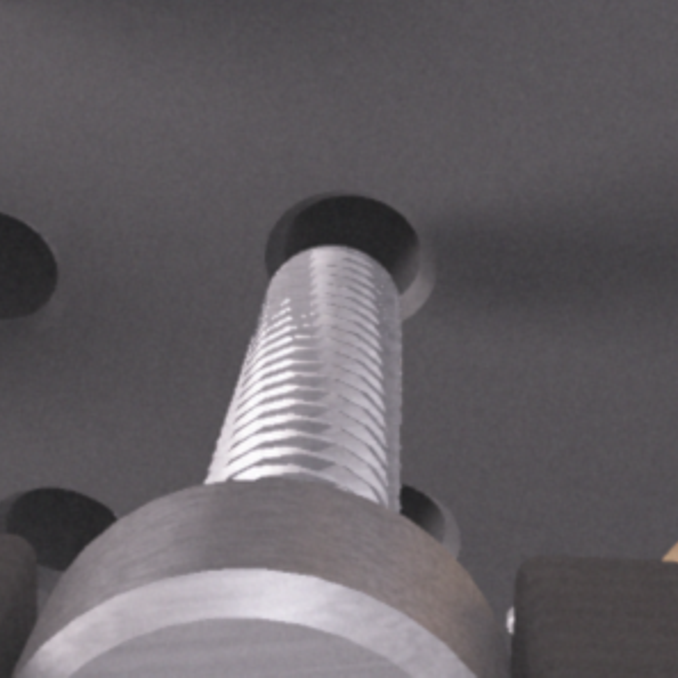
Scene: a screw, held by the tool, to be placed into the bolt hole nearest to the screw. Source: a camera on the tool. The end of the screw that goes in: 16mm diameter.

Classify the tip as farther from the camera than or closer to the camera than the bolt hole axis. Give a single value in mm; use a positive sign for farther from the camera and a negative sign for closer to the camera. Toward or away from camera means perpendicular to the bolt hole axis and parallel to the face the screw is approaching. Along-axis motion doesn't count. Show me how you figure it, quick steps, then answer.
Tip at [333, 308], bolt hole at [351, 263]
Gap along the axis ≈ 7.4 mm
Pushed straight in, it lands at [339, 268]
Its miss has a component of 7.0 px farther from the camera
Scale that way ≈ 6.82 px/mm
Offset = 7.0 / 6.82 = 1.0 mm
Answer: 1.0
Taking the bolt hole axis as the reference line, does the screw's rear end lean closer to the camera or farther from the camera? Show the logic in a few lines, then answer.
If it were straight, the screw would be seen about 39° from end-on
It's seen about 23° from end-on
Its rear end leans 39 - 23 = 16° closer to the camera, so its tip points farther from the camera
Answer: closer
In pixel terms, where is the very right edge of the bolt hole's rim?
[419, 274]
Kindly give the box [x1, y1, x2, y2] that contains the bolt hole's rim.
[281, 204, 420, 319]
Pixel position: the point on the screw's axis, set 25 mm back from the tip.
[315, 416]
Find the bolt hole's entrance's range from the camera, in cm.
14.1 cm
